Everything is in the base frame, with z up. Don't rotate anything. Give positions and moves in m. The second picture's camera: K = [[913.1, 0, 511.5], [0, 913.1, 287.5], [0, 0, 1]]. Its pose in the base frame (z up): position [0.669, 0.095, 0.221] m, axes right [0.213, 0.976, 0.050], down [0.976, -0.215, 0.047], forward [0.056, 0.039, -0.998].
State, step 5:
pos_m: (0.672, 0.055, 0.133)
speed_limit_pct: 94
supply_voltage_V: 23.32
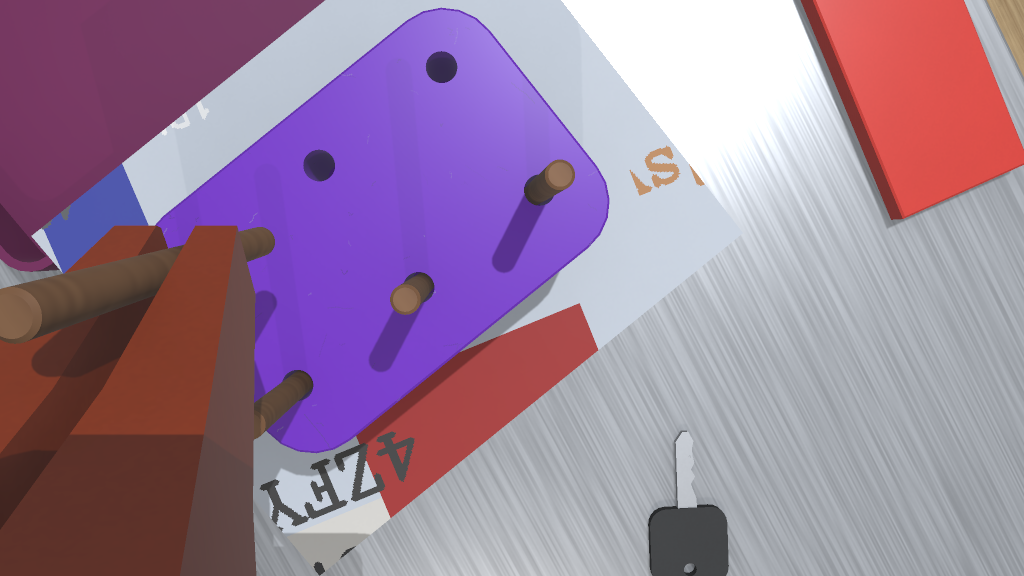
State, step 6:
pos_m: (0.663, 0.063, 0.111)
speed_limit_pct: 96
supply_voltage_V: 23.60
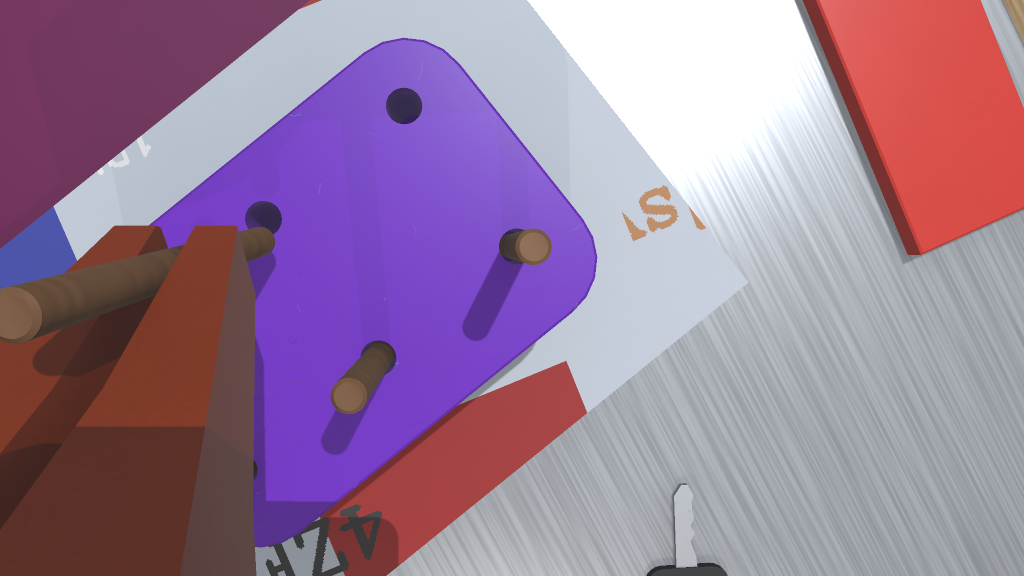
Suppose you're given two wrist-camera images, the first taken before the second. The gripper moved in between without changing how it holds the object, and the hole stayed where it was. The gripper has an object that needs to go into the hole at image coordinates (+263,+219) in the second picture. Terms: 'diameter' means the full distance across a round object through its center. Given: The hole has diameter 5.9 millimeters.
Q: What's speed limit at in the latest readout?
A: 96%
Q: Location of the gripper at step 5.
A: (0.672, 0.055, 0.133)
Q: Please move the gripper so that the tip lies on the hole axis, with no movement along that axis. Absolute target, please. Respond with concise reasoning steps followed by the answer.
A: Now at (0.663, 0.063, 0.111)
Move by (-0.004, -0.001, 0.000)
x: 0.663 - 0.004 = 0.659
y: 0.063 - 0.001 = 0.062
z: 0.111 + 0.000 = 0.111
Answer: (0.659, 0.062, 0.111)
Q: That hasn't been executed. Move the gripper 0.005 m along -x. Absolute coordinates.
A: (0.658, 0.063, 0.111)
